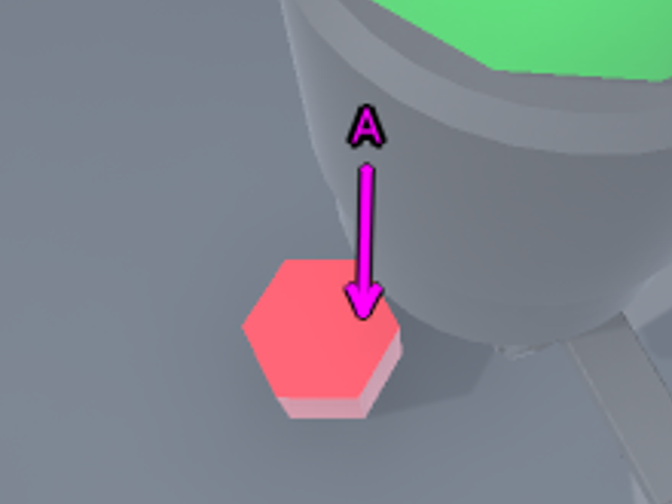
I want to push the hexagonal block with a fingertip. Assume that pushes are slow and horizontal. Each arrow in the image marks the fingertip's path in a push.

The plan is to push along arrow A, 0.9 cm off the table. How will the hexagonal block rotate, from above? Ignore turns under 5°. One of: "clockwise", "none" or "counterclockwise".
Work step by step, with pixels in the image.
The push goes from [366, 169] to [363, 312].
In the image, it goes mostly down.
The center of mass is at [325, 341]. Projected to the push's height, it's at [327, 347].
The push's line passes right of the center of mass.
Pushing down, right of the center of mass, turns it clockwise.
Answer: clockwise
